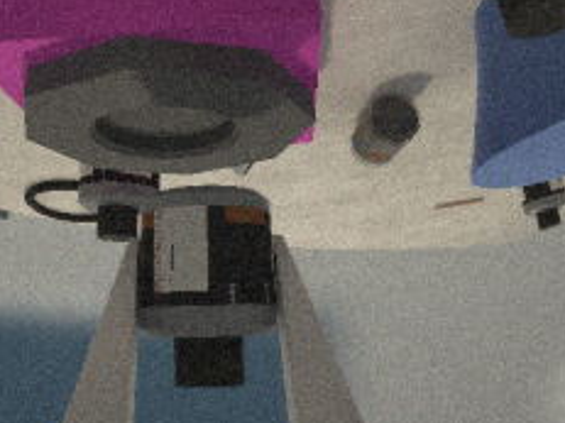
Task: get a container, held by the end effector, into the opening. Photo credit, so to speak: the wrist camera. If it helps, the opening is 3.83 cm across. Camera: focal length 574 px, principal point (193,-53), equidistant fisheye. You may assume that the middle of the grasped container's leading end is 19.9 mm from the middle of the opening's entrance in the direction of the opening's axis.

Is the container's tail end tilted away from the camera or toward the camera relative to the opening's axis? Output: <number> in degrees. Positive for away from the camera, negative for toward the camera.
0
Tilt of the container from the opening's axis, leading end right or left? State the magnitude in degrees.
0 degrees
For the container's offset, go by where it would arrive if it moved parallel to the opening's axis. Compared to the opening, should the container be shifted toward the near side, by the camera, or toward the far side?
Toward the far side, 8 mm.
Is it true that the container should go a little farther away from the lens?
Yes
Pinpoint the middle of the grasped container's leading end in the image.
(205,198)
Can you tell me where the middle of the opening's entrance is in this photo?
(164,136)
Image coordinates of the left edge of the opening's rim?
(95,135)
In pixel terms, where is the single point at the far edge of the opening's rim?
(166,157)
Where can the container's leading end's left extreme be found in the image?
(149,199)
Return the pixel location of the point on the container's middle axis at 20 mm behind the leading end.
(207,277)
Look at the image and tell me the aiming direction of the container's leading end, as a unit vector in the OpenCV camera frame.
[-0.02, -0.78, 0.62]
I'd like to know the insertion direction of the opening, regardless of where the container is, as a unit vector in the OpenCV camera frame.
[-0.01, -0.78, 0.62]
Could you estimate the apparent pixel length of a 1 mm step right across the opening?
3.7
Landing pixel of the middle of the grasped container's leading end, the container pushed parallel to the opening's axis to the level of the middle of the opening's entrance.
(203,125)
